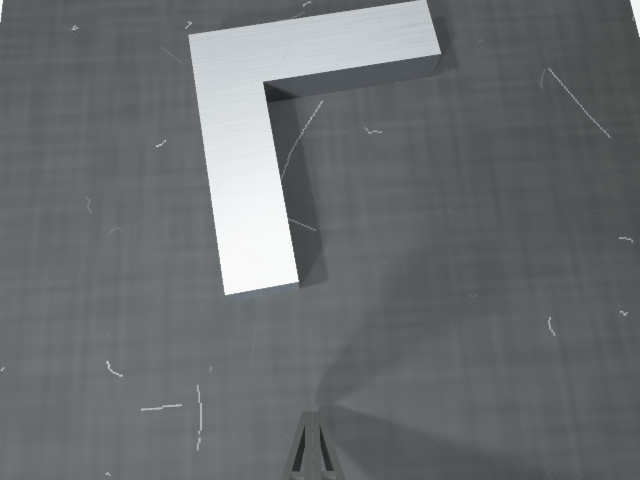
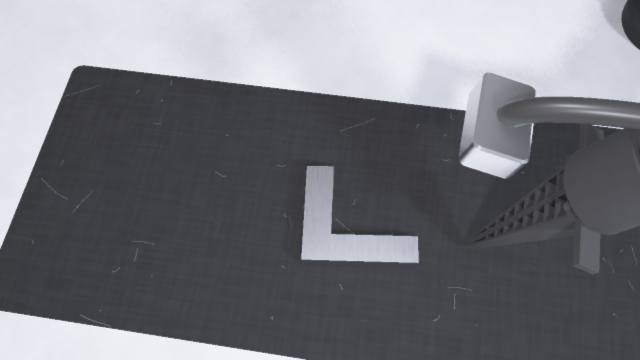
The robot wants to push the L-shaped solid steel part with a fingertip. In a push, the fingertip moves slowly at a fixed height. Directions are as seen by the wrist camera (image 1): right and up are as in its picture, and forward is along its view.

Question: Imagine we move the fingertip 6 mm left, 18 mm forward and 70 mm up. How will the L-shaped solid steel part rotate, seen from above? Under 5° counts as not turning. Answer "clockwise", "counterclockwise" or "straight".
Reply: straight

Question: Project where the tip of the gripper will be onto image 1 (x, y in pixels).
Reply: [293, 182]

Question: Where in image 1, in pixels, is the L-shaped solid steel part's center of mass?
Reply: [285, 114]
